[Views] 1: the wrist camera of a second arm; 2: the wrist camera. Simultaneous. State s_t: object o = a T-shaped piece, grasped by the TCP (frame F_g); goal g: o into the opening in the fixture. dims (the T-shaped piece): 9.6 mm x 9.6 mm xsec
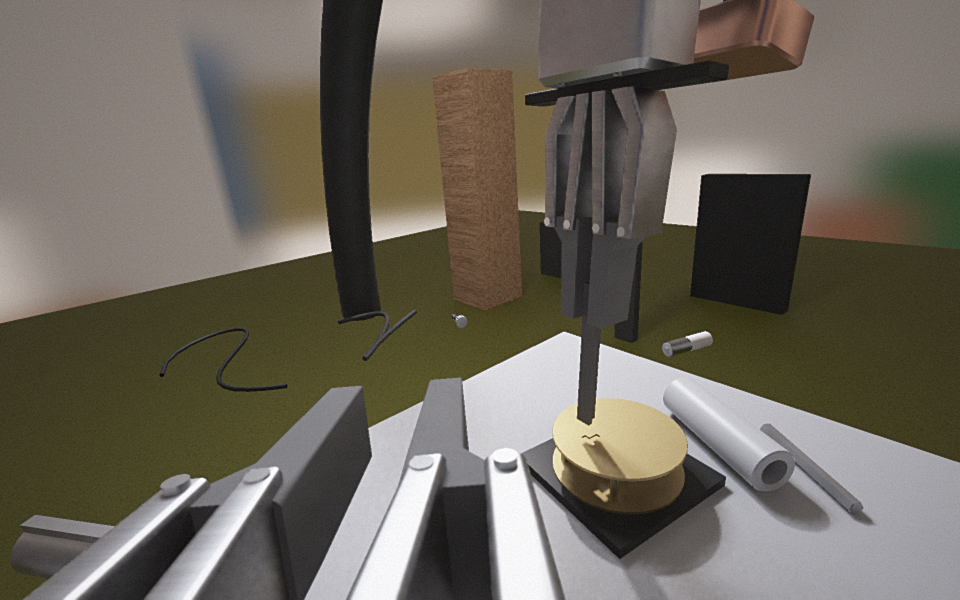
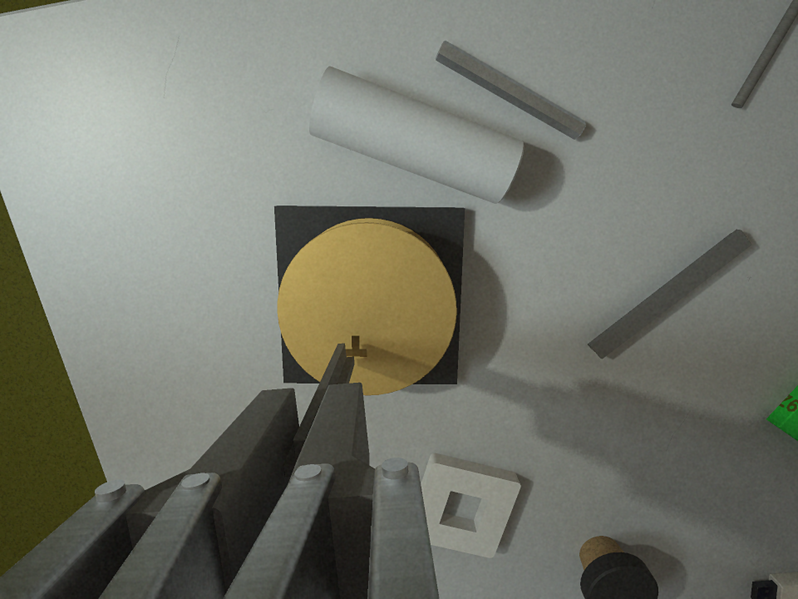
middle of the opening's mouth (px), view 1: (592, 438)
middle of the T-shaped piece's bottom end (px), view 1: (587, 419)
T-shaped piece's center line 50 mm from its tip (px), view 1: (592, 345)
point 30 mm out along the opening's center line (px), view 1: (593, 395)
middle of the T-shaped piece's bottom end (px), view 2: (342, 353)
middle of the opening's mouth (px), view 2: (355, 346)
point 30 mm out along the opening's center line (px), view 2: (349, 372)
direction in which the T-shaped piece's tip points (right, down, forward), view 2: [0.00, -0.18, 0.98]
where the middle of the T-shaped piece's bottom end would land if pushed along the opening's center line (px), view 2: (345, 345)
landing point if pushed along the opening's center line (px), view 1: (587, 434)
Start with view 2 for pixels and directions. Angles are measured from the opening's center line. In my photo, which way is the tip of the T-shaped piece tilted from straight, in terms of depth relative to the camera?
Away from the camera
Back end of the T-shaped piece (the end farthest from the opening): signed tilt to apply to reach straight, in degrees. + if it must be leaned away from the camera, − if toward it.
4°
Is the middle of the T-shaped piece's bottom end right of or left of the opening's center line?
left
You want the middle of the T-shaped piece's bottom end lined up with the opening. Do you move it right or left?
right
